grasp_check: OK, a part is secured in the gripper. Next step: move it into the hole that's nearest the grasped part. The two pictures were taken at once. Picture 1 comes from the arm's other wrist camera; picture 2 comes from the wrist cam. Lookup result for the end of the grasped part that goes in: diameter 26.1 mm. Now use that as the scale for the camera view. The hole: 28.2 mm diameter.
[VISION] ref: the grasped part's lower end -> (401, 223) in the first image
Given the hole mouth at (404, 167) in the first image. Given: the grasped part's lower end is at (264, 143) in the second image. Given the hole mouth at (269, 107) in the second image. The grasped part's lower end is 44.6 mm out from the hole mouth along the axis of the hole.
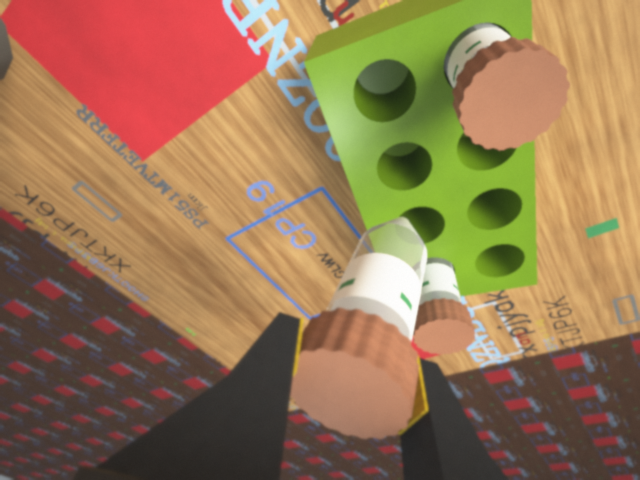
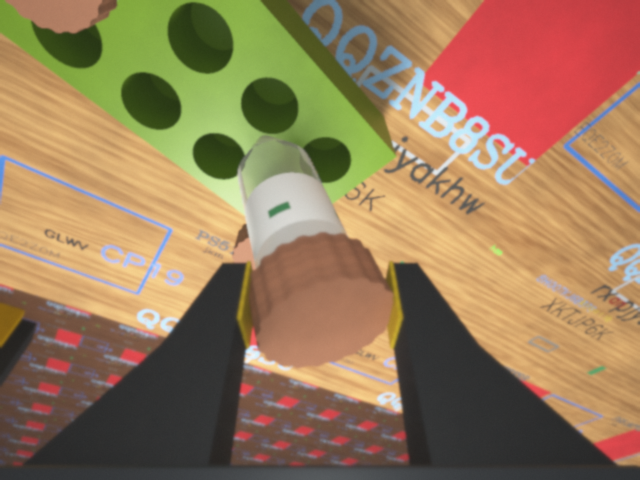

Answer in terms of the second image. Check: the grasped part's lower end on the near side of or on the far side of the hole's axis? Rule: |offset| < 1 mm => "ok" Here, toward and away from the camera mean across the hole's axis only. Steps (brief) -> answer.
The second image: leading end at (264, 143), hole at (269, 107)
The first image: leading end at (401, 223), hole at (404, 167)
Let g be the gap along the axis, d the offset away from the second image's camera, and s the offset to the right in the second image
s ≈ 1.6 mm
In the second image it looks 13.4 mm out along the axis: 0.39 g + 0.92 d - 0.01 s = 13.4
In the first image it looks 23.4 mm out along the axis: 0.5 g - 0.49 d - 0.71 s = 23.4
Solving: g = 44.8 mm, d = -4.4 mm
Final answer: Near side
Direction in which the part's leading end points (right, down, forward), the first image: [0.33, -0.52, 0.79]
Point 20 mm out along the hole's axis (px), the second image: (265, 124)
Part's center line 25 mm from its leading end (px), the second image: (276, 177)
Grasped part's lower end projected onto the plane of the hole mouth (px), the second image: (275, 99)
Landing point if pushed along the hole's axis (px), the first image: (395, 171)
